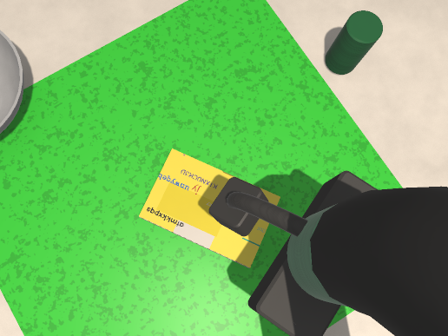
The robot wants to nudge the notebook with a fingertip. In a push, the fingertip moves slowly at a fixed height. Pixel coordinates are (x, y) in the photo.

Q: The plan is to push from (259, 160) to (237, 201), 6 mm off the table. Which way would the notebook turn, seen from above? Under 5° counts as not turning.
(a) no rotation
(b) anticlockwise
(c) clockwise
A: c
